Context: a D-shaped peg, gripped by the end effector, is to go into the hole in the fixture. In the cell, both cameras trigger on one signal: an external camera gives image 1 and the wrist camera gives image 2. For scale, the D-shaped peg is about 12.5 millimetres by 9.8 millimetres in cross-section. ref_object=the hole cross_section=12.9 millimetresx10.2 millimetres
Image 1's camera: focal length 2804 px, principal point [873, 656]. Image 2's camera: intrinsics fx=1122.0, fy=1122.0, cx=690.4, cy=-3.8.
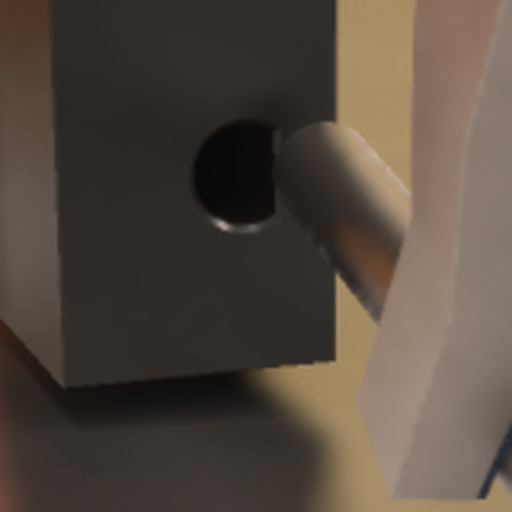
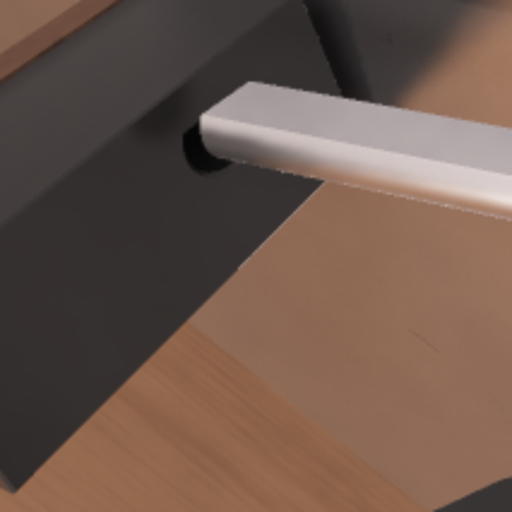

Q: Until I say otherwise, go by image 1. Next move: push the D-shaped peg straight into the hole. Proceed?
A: Not yet. Swing the D-shaped peg's rear end 4.8° right and 3.8° up in the image, pivoting on its leading end. Roll it 8.3° counterclockwise, as seen from its rear end. Shift the D-shaped peg 6.9 mm left and 1.8 mm down in the image. Then slide it straight in.
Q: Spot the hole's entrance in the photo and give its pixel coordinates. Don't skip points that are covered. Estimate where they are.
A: [246, 176]
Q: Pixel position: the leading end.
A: [322, 170]
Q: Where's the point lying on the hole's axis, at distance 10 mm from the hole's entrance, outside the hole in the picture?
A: [274, 198]
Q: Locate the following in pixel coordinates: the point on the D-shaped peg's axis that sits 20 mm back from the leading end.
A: [370, 228]
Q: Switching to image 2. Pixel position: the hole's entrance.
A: [219, 133]
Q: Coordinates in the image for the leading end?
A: [228, 117]
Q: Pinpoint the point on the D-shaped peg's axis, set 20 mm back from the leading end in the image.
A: [336, 138]
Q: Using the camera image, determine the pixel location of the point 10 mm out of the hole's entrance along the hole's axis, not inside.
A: [265, 142]
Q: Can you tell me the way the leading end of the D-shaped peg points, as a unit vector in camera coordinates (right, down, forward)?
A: [-0.93, -0.12, 0.34]
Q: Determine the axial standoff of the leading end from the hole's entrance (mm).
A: 8.0
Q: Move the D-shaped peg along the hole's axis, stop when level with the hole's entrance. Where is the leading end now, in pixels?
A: [192, 109]
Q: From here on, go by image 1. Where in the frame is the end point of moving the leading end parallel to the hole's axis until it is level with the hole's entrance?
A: [299, 153]
